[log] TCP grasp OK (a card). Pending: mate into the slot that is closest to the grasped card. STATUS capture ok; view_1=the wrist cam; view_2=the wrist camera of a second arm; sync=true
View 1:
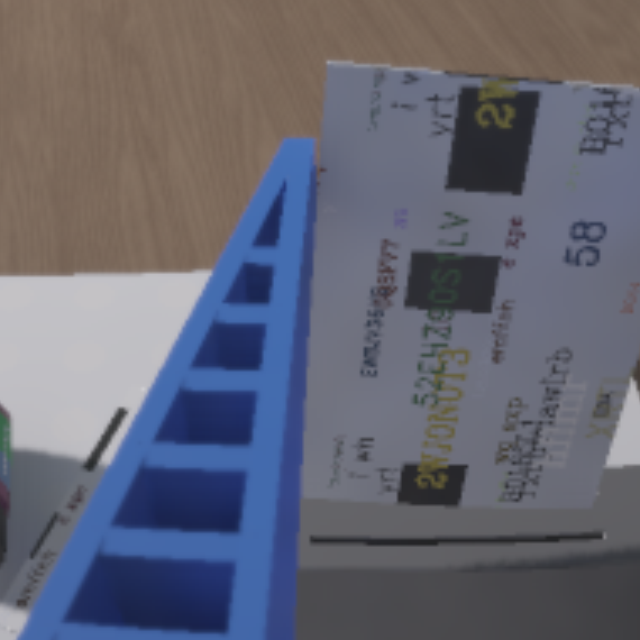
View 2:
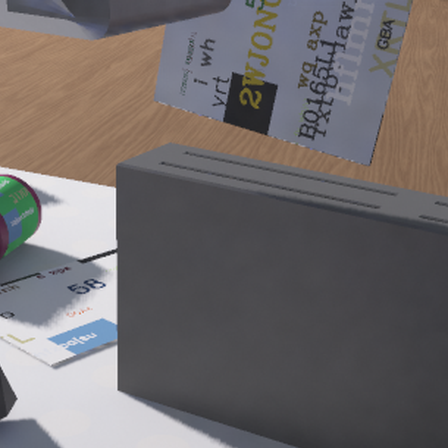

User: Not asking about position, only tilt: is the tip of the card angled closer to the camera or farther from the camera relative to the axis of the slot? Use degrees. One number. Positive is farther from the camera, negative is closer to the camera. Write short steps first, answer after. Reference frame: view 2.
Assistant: Tip at [257, 132]
20 mm back along its center line: [276, 40]
If it were straight, that would be at [263, 39]
The difference has a component of 0.8 px farther from the camera
At about 0.78 px/mm, that's 0.8 / 0.78 = 1.0 mm
Its rear end leans asin(1.0 / 20) = 3° that way, so its tip points closer to the camera
Final answer: -3
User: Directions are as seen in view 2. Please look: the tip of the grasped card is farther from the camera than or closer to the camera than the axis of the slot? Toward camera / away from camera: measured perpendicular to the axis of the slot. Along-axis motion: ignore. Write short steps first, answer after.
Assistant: View 2: tip at [257, 132], slot at [265, 184]
View 1: tip at [444, 504], slot at [458, 540]
Let g be the gap along the axis, d the offset away from view 2's camera, and s the offset to the right in view 2
s ≈ -2.4 mm
In view 2 it looks 11.2 mm out along the axis: 0.96 g + 0.3 d = 11.2
In view 1 it looks 6.4 mm out along the axis: 0.55 g + 0.72 d + 0.42 s = 6.4
Solving: g = 11.1 mm, d = 1.8 mm
Final answer: Farther
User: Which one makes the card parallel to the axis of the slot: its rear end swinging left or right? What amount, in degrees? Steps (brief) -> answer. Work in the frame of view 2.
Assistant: Tip at [257, 132]
20 mm back along its center line: [276, 40]
If it were straight, that would be at [263, 39]
The difference has a component of 13.6 px right
At about 4.68 px/mm, that's 13.6 / 4.68 = 2.9 mm
Its rear end leans asin(2.9 / 20) = 8° that way, so its tip points left
Final answer: Left, 8°
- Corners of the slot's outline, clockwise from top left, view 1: [318, 537], [597, 532], [598, 538], [317, 542]
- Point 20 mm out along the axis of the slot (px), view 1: [462, 478]
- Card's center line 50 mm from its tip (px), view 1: [486, 288]
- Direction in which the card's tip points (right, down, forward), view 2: [-0.20, 0.89, 0.40]
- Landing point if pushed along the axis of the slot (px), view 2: [254, 180]
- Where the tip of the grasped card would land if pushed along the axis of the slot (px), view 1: [442, 538]
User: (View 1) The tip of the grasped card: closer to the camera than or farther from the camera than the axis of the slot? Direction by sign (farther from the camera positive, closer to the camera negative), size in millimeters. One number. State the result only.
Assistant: 0.4
